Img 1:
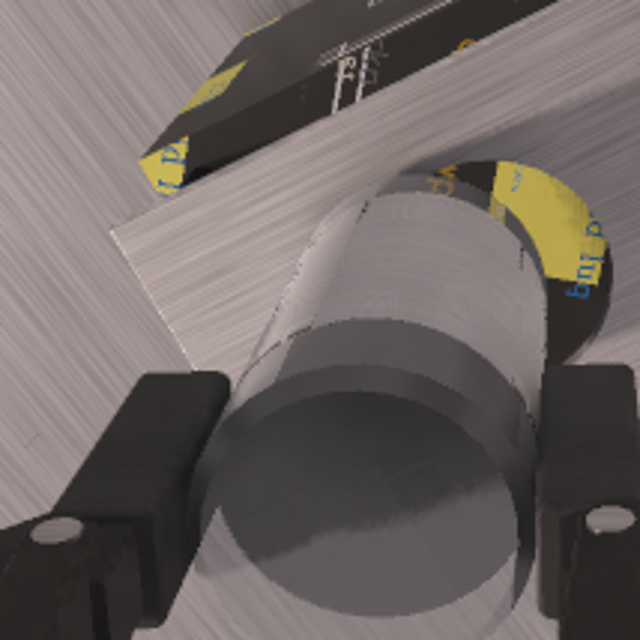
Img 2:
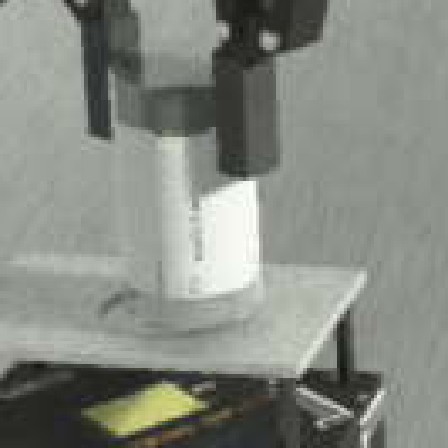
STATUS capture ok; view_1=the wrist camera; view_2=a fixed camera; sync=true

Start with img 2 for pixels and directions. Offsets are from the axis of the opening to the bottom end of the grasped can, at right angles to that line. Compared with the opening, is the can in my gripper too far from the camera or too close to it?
It's too close to the camera.
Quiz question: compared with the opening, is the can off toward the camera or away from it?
Toward it
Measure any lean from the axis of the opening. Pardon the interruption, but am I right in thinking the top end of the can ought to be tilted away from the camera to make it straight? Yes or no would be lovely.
Yes
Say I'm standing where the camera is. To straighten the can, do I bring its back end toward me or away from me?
Away
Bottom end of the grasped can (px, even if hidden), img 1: (424, 288)
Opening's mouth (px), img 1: (488, 280)
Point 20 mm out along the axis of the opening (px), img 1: (487, 332)
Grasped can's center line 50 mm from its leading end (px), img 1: (384, 443)
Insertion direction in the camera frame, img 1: [-0.06, -0.23, 0.97]
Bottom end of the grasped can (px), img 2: (193, 306)
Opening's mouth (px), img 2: (168, 306)
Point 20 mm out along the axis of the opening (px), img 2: (162, 238)
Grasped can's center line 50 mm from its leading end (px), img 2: (182, 132)
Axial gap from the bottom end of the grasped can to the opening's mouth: 2.5 mm
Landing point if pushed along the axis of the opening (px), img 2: (193, 314)
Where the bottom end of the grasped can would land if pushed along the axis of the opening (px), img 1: (425, 282)
